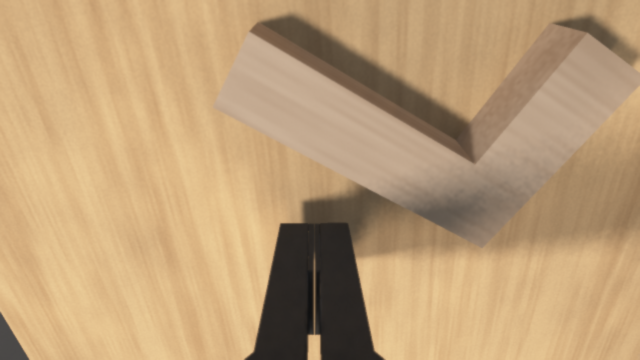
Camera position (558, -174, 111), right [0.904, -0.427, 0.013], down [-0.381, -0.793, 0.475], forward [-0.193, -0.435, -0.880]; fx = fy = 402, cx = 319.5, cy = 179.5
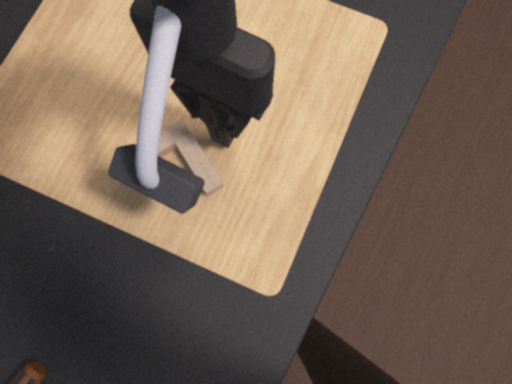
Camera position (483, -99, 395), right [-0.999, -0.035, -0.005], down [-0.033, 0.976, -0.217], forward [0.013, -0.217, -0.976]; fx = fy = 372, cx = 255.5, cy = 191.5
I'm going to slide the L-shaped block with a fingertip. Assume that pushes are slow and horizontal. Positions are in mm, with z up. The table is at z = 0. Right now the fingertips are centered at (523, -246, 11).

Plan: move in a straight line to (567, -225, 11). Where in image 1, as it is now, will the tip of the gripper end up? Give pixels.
(423, 142)

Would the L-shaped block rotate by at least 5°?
No

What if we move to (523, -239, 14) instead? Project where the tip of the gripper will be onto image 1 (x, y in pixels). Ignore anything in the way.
(303, 241)

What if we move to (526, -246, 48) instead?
(324, 352)
